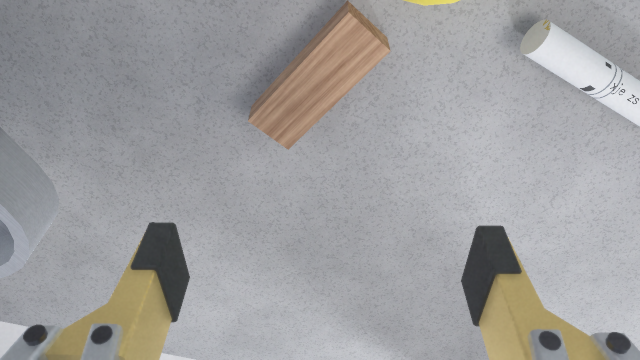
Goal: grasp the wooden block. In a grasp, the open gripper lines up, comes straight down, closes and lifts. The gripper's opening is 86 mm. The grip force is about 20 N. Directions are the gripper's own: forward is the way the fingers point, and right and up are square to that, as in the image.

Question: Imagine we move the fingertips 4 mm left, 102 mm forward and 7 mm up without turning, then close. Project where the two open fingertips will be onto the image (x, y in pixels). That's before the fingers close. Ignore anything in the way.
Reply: [224, 77] and [410, 78]

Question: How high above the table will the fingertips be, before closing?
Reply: 4 mm

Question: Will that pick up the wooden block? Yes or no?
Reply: Yes
